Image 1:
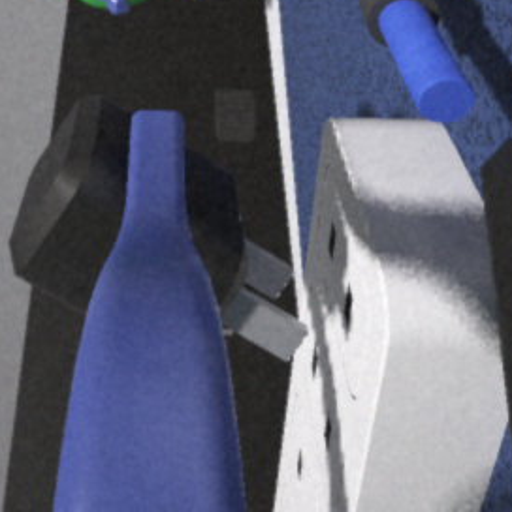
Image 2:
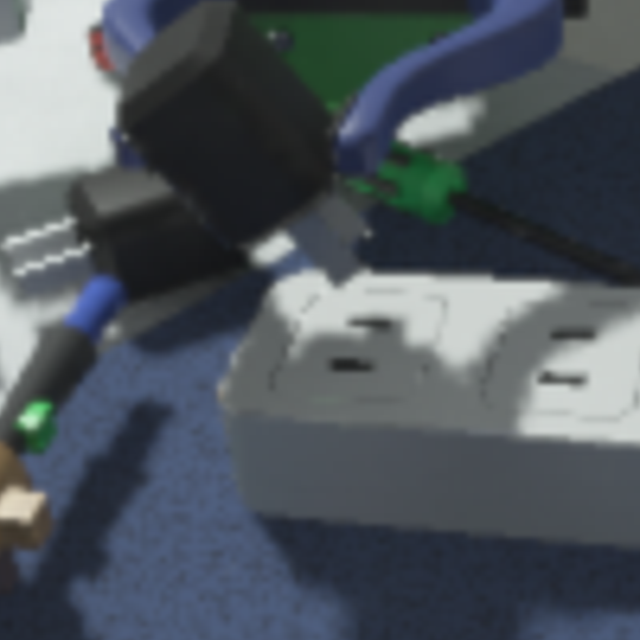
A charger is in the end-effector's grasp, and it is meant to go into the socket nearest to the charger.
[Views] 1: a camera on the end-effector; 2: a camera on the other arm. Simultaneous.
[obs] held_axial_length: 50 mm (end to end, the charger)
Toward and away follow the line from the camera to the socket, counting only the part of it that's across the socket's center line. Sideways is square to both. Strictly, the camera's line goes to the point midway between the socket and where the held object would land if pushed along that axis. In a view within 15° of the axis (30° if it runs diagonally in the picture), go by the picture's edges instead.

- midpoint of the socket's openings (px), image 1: (339, 271)
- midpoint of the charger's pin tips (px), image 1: (291, 312)
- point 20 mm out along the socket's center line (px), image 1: (233, 269)
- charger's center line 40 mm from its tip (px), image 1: (96, 197)
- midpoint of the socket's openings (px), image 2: (360, 343)
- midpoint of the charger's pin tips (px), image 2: (353, 258)
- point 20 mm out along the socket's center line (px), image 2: (347, 244)
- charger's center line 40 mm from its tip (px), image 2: (202, 94)
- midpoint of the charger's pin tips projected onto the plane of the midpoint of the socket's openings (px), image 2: (360, 310)
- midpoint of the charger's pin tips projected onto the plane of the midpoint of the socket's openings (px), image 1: (354, 313)

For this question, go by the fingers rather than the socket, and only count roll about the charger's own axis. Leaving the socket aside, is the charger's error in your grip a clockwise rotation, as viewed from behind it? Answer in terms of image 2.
No

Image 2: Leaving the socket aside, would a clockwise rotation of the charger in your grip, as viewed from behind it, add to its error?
No

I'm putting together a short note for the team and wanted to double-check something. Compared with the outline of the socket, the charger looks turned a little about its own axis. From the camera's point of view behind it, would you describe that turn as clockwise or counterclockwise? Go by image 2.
Counterclockwise

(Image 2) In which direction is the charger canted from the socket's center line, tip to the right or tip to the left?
right

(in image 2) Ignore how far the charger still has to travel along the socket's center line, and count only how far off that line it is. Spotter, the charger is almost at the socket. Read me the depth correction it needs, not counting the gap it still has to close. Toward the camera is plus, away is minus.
+10.1 mm

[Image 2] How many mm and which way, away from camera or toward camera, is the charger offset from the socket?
10.1 mm away from the camera.
